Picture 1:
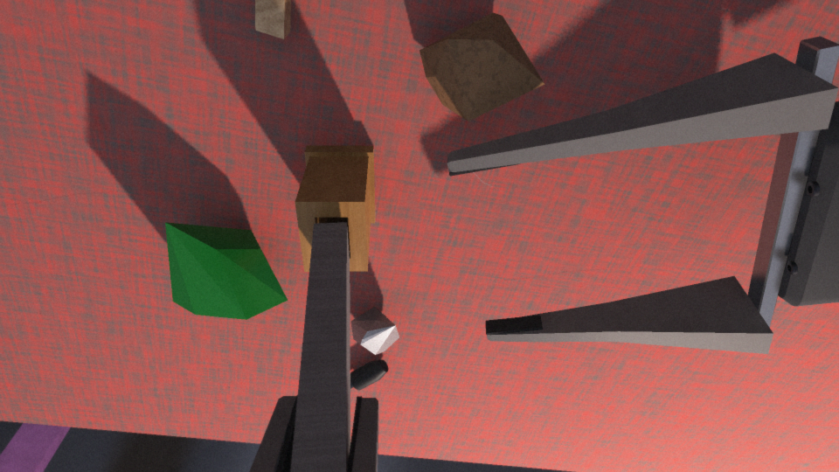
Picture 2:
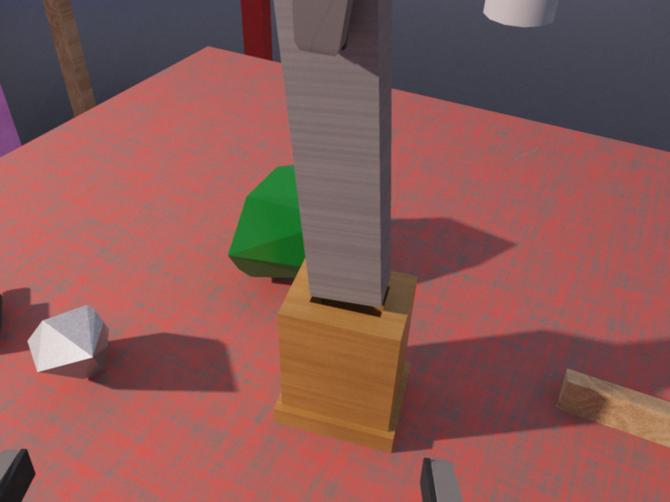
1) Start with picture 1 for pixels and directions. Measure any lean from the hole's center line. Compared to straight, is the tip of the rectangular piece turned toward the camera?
Yes
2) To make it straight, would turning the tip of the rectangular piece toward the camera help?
No
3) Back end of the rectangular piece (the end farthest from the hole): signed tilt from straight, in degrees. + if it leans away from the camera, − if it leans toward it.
3°
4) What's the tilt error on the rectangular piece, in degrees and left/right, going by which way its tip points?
5° left
